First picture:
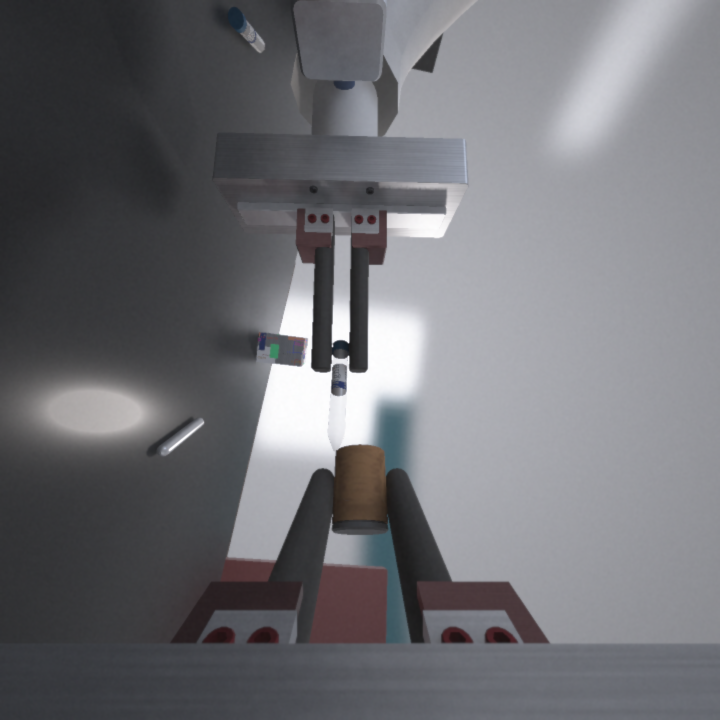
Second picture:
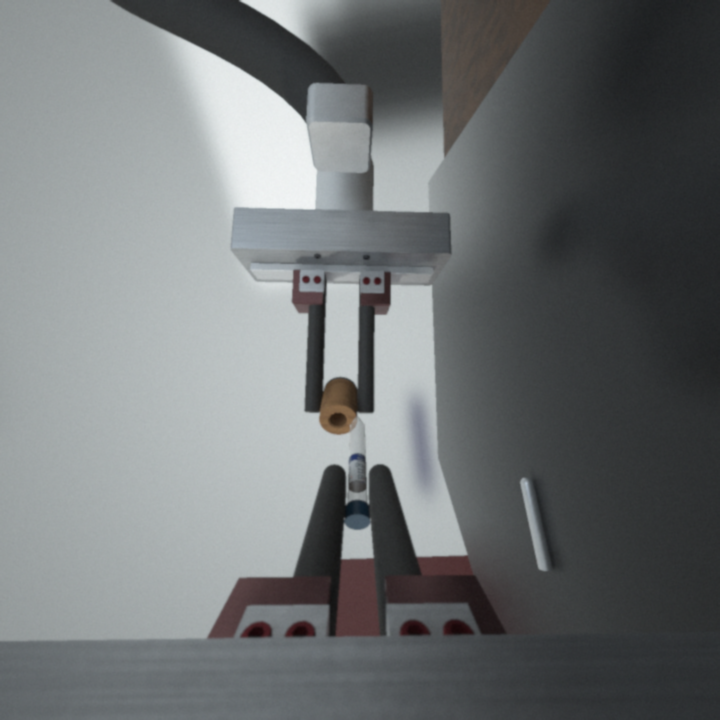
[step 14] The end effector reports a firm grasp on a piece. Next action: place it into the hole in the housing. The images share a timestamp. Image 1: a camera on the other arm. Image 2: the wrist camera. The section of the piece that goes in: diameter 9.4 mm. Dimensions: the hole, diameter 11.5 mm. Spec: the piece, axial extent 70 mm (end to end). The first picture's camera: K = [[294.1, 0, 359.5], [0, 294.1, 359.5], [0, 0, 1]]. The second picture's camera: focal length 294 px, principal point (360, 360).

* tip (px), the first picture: (335, 450)
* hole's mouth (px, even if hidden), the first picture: (360, 452)
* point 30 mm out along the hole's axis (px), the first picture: (360, 400)
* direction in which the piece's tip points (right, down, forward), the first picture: [0.00, 0.79, -0.61]
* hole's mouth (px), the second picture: (338, 420)
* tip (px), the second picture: (357, 417)
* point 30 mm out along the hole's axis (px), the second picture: (335, 454)
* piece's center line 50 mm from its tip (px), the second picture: (357, 483)
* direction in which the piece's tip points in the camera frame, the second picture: [-0.01, -0.48, 0.88]
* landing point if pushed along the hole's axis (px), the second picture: (357, 417)
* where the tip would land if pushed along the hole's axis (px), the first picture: (335, 451)
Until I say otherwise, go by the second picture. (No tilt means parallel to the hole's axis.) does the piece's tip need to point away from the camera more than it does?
yes
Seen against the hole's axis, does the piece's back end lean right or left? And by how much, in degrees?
0°
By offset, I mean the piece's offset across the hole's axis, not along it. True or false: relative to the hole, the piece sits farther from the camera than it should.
False
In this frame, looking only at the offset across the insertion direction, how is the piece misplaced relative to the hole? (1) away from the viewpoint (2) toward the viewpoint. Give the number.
2
